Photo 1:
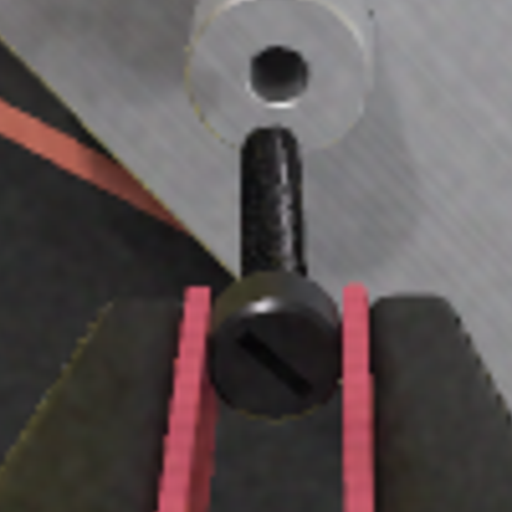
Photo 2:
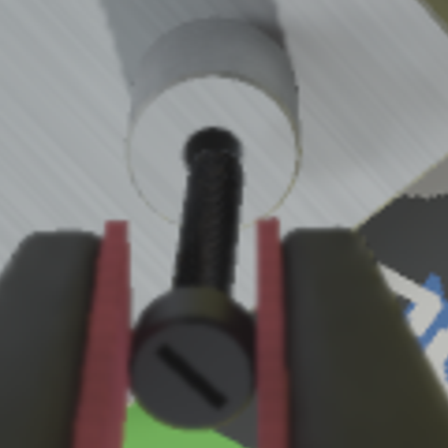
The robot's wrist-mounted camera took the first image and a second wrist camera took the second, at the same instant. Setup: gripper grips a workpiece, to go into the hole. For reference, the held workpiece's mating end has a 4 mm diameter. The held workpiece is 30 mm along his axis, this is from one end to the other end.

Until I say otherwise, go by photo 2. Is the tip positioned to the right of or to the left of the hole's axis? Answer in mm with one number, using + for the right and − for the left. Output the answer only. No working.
0.3
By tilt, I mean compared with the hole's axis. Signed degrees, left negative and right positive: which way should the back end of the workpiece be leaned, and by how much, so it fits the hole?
+2.0°
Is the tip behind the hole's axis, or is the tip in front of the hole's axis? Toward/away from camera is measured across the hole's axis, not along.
in front
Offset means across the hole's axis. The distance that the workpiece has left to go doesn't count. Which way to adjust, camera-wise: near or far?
Far.
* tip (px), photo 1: [270, 150]
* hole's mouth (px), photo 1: [278, 76]
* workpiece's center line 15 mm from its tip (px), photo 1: [272, 248]
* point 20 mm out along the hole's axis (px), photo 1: [270, 197]
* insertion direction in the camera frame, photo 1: [-0.01, -0.43, 0.90]
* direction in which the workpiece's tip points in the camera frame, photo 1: [-0.04, -0.42, 0.91]
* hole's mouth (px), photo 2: [213, 155]
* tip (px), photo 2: [216, 173]
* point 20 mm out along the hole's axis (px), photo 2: [209, 271]
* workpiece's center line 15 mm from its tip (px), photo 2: [205, 266]
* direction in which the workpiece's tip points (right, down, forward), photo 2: [0.03, -0.38, 0.92]
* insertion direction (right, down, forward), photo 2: [-0.01, -0.38, 0.93]
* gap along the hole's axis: 8.2 mm
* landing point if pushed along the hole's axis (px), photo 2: [217, 129]
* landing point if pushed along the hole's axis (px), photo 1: [273, 103]
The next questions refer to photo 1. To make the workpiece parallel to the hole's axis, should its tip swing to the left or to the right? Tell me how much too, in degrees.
2.0° right
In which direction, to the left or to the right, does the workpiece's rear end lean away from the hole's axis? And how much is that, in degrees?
2.0° right
